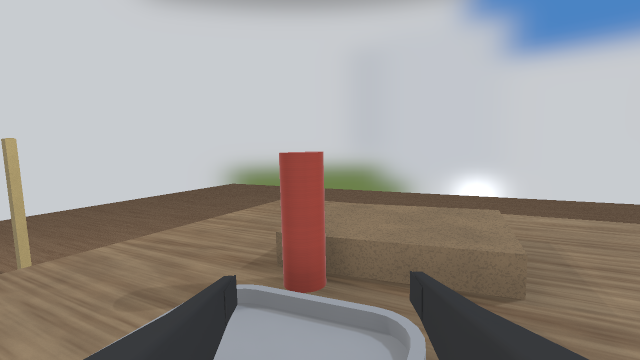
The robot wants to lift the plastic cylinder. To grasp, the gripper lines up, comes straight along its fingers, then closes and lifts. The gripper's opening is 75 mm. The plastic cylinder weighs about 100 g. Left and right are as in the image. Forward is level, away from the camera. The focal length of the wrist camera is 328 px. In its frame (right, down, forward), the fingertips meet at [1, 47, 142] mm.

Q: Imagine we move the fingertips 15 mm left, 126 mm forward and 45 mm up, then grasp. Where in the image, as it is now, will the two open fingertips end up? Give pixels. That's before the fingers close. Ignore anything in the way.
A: [254, 167] and [348, 165]

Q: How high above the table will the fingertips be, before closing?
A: 100 mm

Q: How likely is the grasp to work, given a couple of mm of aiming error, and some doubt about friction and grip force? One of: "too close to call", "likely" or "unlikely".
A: too close to call

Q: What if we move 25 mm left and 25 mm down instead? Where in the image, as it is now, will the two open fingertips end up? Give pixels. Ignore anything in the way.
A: [182, 344] and [352, 340]

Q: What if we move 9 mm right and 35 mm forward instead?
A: [269, 260] and [408, 257]

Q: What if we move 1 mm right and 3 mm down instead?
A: [240, 297] and [412, 293]

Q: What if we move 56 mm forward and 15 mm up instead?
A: [259, 224] and [384, 221]
